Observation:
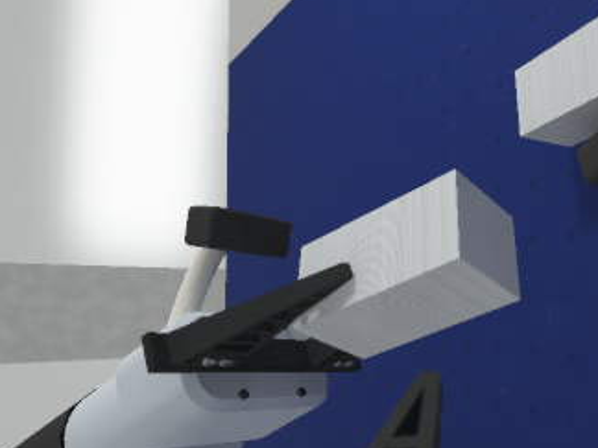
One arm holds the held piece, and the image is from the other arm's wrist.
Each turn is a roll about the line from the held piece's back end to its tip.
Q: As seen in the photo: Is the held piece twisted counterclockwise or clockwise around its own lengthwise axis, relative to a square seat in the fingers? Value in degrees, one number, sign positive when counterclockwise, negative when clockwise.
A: -17

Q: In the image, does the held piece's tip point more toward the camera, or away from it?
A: toward

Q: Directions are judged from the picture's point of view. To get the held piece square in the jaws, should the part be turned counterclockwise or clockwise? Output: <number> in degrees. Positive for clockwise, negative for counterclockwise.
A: -17
